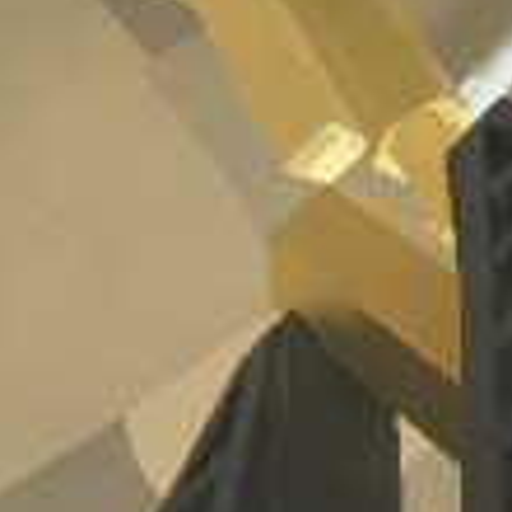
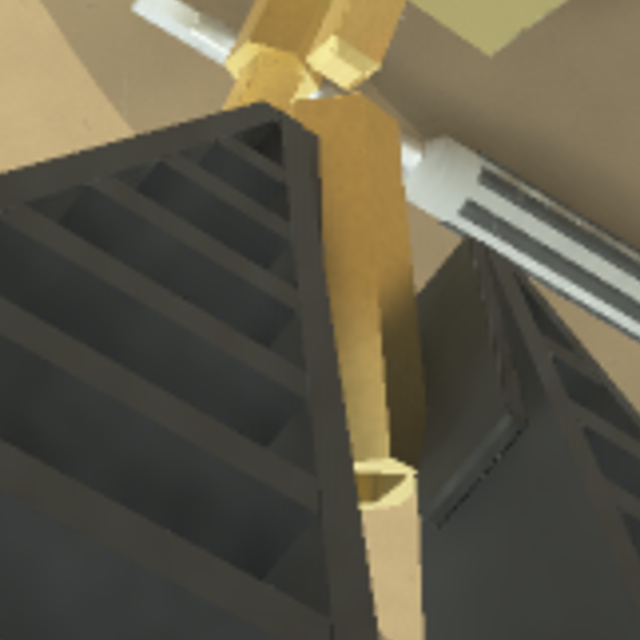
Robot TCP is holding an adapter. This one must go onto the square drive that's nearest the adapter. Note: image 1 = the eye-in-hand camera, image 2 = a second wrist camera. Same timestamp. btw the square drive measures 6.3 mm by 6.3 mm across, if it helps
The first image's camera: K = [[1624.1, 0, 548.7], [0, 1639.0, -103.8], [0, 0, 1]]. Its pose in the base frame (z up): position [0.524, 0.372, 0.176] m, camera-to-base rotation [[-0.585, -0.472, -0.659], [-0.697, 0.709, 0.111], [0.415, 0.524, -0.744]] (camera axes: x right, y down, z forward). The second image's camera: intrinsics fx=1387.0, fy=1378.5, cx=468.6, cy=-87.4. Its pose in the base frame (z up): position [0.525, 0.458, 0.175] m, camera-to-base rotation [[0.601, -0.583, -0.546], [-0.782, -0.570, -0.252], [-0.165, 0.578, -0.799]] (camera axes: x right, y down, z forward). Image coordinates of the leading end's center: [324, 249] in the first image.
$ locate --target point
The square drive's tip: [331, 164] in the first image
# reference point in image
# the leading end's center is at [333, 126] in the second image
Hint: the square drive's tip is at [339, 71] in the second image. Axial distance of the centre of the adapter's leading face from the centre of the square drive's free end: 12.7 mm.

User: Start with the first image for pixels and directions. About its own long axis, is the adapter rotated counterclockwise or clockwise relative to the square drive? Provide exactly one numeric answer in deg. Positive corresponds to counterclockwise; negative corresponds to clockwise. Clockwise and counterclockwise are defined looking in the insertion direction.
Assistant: 7

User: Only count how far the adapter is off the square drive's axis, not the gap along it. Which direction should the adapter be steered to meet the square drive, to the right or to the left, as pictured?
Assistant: It should be steered to the right.

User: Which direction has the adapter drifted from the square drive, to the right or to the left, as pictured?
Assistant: It has drifted to the left.

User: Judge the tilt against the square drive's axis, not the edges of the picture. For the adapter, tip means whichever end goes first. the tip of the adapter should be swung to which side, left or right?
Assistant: right

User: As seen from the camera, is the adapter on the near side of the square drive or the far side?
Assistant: near

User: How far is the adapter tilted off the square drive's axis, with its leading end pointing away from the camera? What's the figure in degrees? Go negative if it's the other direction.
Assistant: 15

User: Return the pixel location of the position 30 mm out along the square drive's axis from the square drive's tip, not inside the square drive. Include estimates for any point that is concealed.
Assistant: [478, 418]

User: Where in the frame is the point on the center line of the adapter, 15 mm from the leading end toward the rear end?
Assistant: [426, 327]

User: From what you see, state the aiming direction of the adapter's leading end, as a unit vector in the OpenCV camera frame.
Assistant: [-0.64, -0.24, 0.73]

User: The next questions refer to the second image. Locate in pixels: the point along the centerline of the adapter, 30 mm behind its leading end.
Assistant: [351, 425]

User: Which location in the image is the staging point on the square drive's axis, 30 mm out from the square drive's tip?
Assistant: [239, 305]

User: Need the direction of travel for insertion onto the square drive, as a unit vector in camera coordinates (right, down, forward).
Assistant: [0.24, -0.65, 0.72]

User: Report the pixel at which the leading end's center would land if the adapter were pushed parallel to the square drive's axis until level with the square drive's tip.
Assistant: [371, 34]

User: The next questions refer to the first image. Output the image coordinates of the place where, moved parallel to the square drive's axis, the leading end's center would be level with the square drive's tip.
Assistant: [268, 146]

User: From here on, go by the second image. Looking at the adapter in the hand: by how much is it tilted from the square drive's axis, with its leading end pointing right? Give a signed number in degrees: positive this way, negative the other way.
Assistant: -22

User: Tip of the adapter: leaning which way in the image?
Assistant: Left
